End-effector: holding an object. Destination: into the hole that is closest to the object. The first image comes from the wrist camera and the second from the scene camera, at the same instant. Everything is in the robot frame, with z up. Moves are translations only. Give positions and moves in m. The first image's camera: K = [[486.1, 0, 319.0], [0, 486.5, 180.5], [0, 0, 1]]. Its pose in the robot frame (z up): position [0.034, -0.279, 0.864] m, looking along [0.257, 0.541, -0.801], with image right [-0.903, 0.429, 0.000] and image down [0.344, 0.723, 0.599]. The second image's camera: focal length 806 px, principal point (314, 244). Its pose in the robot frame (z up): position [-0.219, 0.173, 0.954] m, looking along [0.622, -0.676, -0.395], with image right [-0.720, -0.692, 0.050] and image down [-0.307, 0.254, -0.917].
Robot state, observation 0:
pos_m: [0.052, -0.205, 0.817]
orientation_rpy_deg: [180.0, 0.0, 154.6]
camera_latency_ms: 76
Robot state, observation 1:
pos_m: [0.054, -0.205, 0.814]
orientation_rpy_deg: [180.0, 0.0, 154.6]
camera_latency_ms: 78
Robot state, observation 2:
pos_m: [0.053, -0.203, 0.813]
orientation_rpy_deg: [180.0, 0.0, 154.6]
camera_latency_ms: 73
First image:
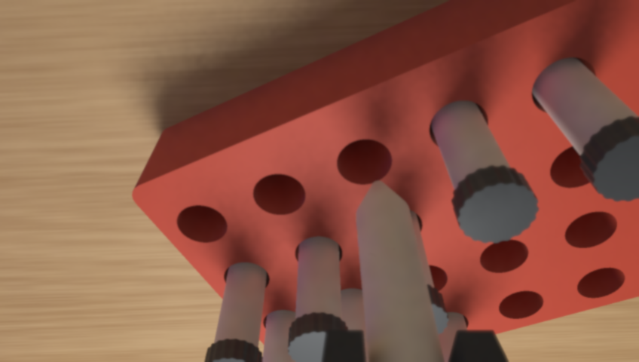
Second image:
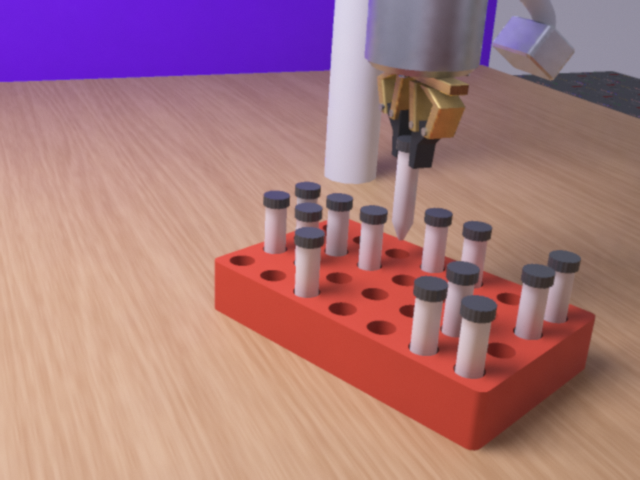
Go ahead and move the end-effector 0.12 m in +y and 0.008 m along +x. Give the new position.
[0.061, -0.083, 0.813]
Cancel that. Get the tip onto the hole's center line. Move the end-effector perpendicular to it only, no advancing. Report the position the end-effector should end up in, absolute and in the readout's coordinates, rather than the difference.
[0.056, -0.204, 0.813]
